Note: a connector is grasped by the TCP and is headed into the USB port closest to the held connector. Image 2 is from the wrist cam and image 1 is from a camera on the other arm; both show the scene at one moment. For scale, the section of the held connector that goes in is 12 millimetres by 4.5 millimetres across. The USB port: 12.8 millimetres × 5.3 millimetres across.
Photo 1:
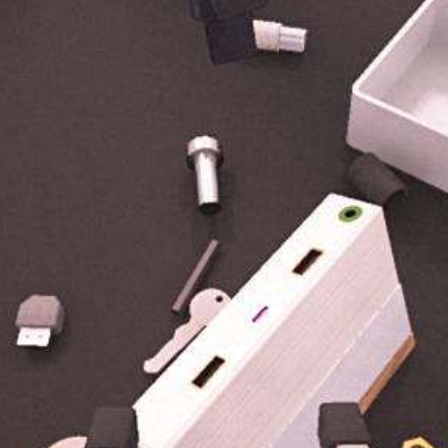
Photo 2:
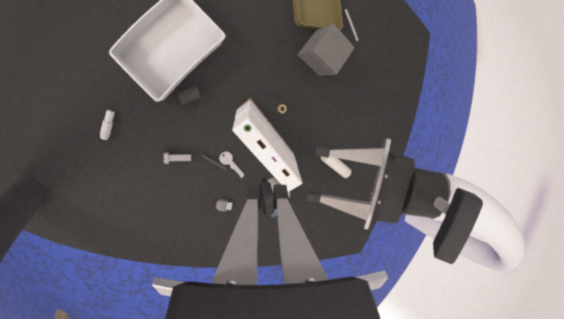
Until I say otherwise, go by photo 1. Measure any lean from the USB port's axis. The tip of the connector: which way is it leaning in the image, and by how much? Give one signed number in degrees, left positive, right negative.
11°
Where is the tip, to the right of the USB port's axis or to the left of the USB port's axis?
right
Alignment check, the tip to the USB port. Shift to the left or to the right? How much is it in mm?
1 mm left
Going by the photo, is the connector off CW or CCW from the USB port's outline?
It's off 36° CW.
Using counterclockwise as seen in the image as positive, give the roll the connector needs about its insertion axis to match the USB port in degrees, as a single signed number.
36
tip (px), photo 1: (234, 57)
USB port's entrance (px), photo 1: (307, 262)
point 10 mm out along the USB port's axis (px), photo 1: (299, 241)
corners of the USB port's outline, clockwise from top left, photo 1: (312, 248), (323, 252), (301, 276), (290, 271)
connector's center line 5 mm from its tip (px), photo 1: (231, 38)
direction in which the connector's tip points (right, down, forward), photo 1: [0.11, 0.65, 0.75]
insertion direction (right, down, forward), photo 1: [0.30, 0.62, 0.73]
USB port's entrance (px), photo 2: (261, 144)
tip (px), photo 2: (264, 184)
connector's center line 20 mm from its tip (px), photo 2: (266, 195)
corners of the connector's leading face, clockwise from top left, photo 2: (261, 178), (267, 177), (267, 189), (262, 190)
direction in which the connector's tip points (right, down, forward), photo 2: [-0.16, -0.36, 0.92]
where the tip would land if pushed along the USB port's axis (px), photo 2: (261, 143)
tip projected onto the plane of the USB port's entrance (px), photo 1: (309, 261)
